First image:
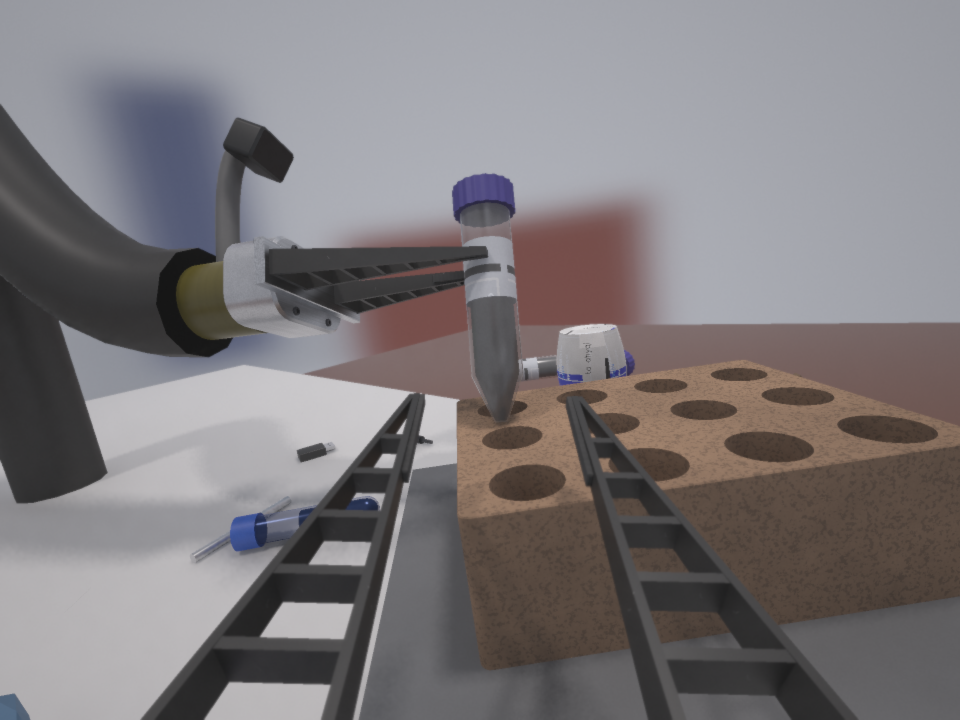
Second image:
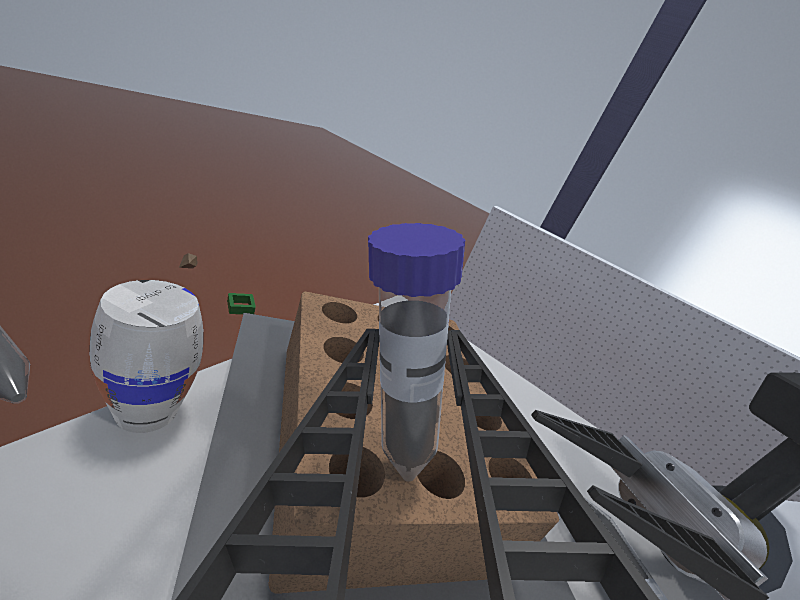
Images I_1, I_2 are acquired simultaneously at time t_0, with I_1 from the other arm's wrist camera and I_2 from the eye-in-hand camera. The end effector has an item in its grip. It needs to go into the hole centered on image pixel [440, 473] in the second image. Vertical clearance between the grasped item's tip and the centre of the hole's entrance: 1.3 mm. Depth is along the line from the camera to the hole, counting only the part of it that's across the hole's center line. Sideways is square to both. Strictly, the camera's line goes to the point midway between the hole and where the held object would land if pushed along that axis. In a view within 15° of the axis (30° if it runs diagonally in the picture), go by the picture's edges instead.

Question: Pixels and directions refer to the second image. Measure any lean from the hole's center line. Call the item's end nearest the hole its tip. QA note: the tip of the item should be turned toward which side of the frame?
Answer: Left

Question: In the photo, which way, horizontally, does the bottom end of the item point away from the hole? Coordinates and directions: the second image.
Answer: Right

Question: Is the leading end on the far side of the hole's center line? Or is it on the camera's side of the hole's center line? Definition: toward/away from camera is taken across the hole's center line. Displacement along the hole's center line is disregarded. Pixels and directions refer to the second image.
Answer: Camera's side

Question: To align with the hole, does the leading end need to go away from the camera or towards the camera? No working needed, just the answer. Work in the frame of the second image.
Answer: Away

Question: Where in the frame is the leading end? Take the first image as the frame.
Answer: (501, 422)

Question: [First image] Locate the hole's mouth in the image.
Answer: (512, 437)

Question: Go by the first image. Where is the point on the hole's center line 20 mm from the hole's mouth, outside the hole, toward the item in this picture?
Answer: (507, 397)

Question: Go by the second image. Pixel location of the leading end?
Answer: (408, 475)

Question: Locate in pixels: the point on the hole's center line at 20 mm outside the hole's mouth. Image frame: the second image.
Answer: (454, 449)

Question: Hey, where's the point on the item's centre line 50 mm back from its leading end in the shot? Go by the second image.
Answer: (411, 404)

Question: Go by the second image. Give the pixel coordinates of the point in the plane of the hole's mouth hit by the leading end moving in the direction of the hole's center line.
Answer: (407, 477)

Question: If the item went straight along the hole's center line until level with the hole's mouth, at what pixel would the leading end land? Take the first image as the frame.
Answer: (501, 424)

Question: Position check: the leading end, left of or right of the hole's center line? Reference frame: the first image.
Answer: Left

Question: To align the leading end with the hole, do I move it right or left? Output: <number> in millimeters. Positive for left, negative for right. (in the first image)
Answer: -4.4
